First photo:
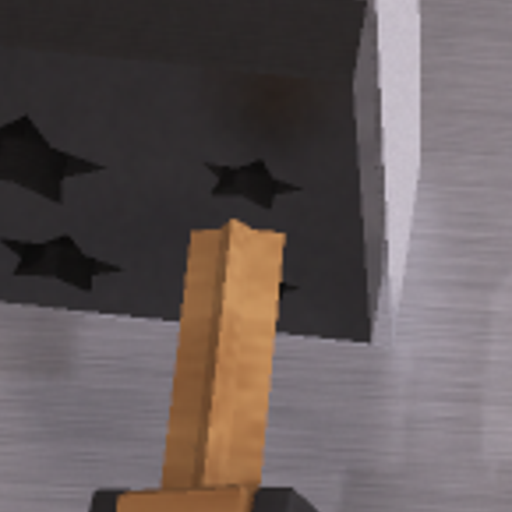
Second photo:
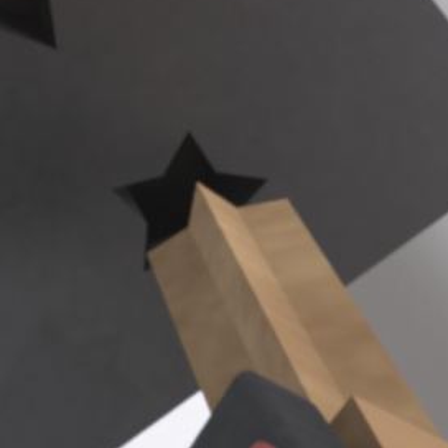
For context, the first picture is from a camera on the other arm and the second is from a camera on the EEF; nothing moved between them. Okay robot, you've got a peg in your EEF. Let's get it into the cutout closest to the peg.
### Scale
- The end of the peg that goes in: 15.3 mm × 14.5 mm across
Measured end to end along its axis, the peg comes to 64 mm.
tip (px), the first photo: (240, 238)
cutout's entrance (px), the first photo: (249, 183)
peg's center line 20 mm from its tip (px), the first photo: (227, 353)
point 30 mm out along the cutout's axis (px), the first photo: (216, 346)
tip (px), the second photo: (224, 245)
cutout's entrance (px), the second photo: (190, 208)
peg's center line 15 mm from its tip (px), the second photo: (265, 325)
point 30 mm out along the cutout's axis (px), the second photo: (272, 333)
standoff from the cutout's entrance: 11 mm
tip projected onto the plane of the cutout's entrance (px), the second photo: (198, 206)
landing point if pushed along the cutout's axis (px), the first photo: (251, 181)
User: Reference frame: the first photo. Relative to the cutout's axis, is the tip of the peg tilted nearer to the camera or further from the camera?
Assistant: nearer
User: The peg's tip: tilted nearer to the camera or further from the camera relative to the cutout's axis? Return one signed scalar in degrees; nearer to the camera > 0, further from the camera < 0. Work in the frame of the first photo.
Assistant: 3
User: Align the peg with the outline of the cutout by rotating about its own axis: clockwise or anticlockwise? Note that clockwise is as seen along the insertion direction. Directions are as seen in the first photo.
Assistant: clockwise
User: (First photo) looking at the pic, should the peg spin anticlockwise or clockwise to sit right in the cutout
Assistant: clockwise
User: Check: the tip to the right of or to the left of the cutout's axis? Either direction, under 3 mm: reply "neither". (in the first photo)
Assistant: neither
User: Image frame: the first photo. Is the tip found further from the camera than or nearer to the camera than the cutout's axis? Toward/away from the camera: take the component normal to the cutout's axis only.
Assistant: nearer
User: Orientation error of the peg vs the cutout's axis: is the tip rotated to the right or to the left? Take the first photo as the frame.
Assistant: left
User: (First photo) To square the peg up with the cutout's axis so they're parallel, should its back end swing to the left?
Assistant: yes
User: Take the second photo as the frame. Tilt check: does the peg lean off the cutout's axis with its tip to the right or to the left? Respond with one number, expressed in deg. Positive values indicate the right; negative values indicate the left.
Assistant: 1
